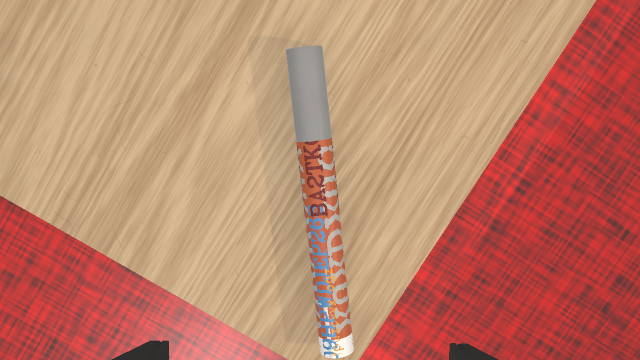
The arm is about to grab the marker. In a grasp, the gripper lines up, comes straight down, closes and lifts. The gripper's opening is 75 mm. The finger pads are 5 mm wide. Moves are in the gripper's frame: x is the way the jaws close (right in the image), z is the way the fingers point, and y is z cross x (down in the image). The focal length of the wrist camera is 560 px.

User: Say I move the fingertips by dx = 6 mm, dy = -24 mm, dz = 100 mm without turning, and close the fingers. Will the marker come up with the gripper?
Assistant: No
